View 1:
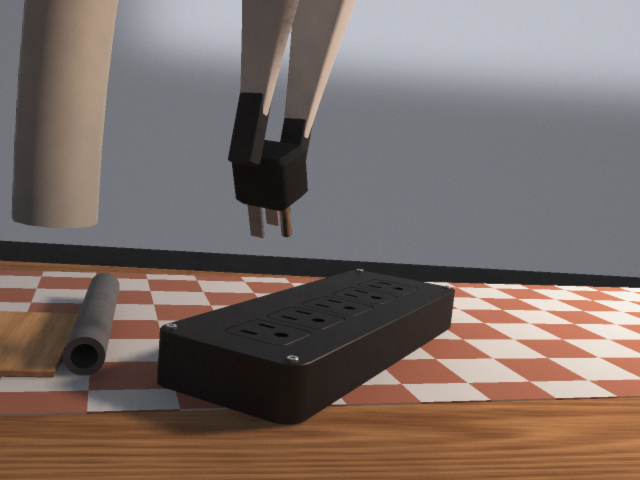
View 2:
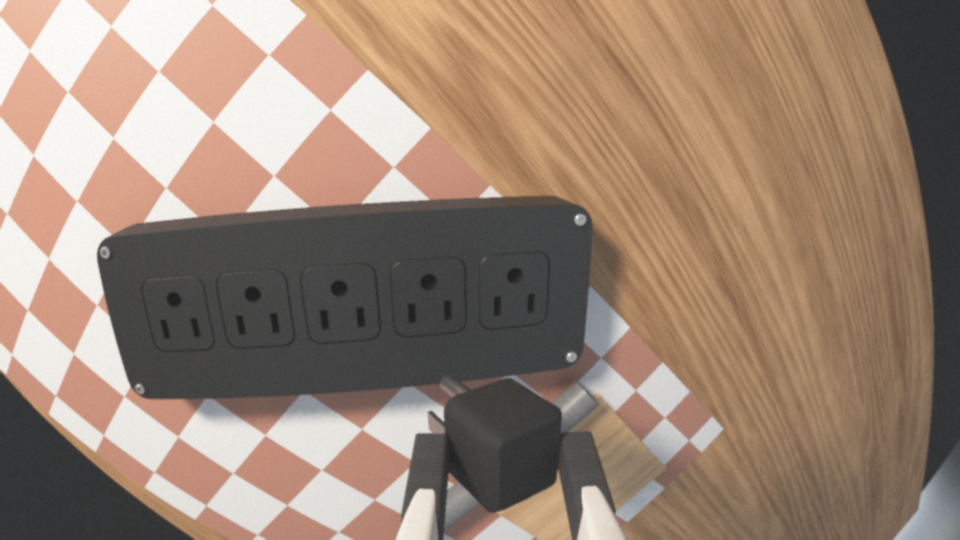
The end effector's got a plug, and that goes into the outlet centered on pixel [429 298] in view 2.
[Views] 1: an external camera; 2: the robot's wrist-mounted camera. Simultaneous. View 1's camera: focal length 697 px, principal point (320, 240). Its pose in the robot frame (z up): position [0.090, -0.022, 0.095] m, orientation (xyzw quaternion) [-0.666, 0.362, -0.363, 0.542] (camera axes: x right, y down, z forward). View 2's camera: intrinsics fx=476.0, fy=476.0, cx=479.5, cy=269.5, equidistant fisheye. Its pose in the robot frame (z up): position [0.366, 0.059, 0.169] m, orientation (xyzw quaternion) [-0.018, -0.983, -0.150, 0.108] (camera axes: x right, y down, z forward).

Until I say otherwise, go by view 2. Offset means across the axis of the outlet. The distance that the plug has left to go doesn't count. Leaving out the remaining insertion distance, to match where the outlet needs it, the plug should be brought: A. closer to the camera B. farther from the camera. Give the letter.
A
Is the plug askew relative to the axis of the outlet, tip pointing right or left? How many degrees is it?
Left, 21°
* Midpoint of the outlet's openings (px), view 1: (306, 317)
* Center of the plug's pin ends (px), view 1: (275, 232)
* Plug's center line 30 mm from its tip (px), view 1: (269, 169)
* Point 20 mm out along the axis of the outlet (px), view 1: (310, 272)
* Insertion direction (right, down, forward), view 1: [-0.09, 0.98, 0.15]
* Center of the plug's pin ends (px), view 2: (447, 398)
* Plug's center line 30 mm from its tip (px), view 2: (507, 448)
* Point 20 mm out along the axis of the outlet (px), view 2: (437, 320)
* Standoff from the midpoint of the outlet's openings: 34.5 mm
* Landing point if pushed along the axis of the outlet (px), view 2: (432, 347)
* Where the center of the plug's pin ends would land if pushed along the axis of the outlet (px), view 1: (269, 308)
